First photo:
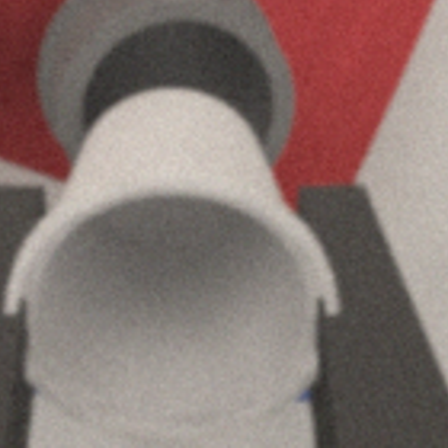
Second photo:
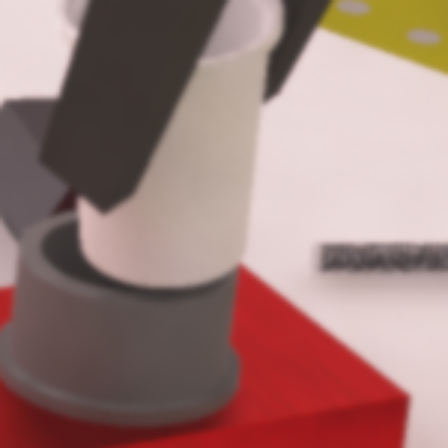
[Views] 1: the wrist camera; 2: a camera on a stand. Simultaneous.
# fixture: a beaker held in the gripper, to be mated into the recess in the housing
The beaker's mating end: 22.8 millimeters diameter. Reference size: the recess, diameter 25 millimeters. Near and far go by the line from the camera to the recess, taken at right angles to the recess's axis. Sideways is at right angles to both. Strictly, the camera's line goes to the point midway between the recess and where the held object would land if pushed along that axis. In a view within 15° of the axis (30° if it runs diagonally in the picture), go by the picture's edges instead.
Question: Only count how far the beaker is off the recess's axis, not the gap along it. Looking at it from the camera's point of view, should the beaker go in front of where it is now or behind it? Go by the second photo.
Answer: behind
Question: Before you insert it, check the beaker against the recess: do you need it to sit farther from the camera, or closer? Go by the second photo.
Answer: Farther
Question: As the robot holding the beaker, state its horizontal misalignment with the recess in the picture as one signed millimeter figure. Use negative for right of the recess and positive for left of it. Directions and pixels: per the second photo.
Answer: -4.6 mm
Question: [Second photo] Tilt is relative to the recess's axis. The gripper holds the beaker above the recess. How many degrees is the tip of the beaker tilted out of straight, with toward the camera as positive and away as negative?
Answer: -8°
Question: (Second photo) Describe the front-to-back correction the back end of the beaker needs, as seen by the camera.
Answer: Leaning away from the camera
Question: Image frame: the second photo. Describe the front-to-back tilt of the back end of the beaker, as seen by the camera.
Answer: Leaning toward the camera
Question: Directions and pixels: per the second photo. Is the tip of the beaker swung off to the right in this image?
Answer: Yes.
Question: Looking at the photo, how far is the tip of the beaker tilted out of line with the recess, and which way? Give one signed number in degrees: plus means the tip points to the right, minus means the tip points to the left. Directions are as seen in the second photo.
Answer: 4°
